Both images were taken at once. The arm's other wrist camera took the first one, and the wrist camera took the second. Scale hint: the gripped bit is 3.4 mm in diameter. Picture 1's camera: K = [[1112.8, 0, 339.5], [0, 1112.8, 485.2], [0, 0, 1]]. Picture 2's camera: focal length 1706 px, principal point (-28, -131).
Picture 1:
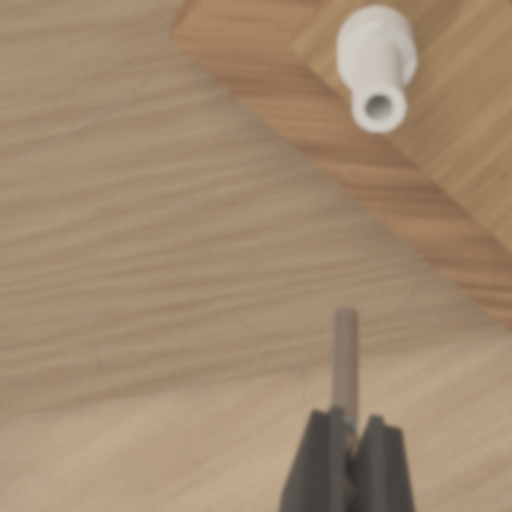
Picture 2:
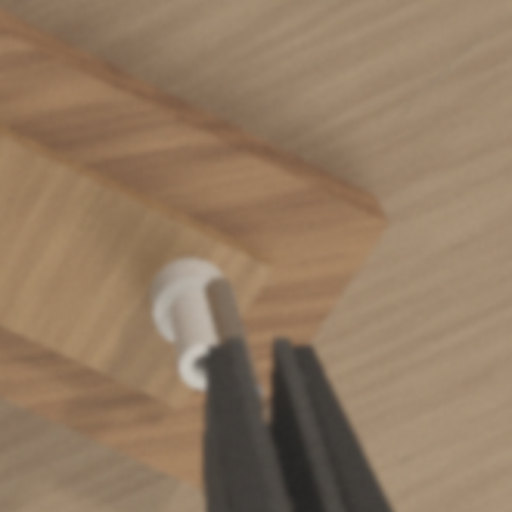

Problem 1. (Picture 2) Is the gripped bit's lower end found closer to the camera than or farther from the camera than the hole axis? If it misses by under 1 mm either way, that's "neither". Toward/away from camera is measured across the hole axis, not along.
closer
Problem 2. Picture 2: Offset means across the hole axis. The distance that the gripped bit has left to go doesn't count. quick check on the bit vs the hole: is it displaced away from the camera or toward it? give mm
toward the camera, 21.1 mm
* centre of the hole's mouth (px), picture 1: (379, 107)
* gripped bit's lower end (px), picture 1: (345, 315)
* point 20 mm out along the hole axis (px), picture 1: (382, 191)
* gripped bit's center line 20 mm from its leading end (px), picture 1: (344, 417)
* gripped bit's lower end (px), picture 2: (217, 288)
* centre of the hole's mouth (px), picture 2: (206, 366)
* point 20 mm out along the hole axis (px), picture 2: (228, 461)
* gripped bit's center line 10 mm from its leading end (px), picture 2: (230, 334)
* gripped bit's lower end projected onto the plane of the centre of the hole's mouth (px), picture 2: (199, 220)
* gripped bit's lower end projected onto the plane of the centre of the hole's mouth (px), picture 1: (345, 243)
